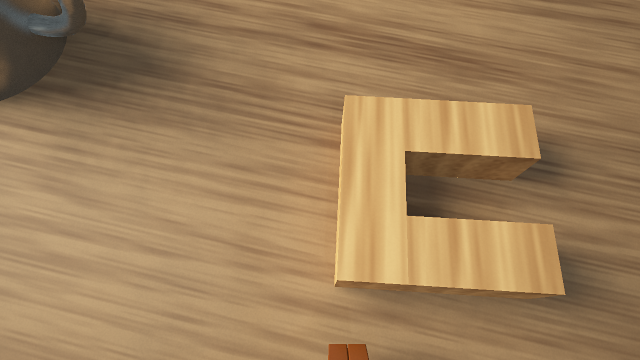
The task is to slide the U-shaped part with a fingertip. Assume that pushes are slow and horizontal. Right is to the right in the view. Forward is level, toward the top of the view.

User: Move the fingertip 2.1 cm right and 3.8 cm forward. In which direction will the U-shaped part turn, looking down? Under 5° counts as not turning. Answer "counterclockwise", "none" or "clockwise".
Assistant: none

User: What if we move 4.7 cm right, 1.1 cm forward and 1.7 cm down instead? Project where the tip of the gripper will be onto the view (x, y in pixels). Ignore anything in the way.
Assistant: [455, 324]

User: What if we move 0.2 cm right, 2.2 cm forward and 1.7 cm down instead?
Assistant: [347, 297]

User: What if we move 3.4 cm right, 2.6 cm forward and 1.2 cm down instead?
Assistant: [424, 286]

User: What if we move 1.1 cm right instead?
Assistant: [377, 357]

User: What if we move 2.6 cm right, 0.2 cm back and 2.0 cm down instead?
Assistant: [406, 359]
